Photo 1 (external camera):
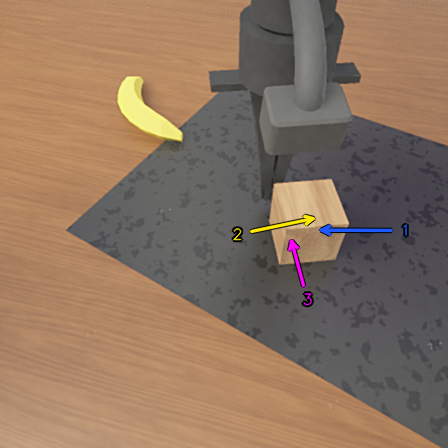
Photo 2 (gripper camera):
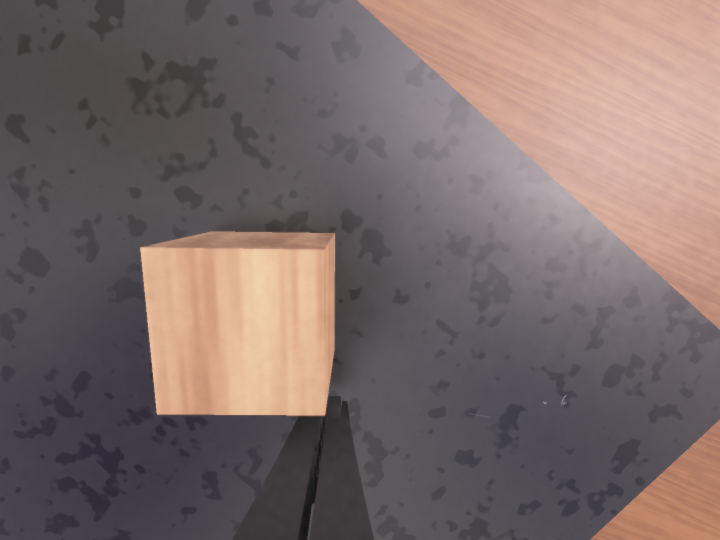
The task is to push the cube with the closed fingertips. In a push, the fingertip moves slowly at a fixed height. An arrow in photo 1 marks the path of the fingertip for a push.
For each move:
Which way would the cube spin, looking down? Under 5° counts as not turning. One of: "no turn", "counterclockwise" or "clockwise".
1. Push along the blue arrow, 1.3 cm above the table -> no turn
